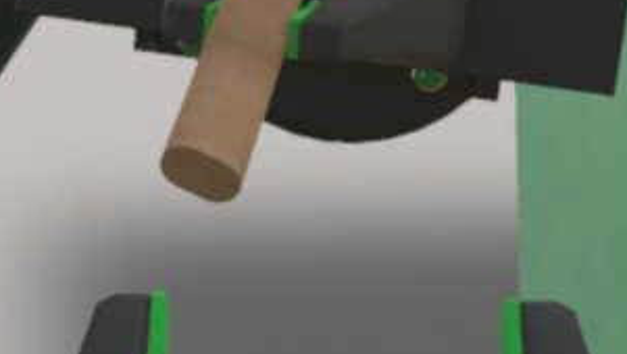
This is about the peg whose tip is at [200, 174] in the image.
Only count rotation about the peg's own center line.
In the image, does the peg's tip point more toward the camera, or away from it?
toward
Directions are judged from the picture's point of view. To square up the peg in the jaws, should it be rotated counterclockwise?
yes
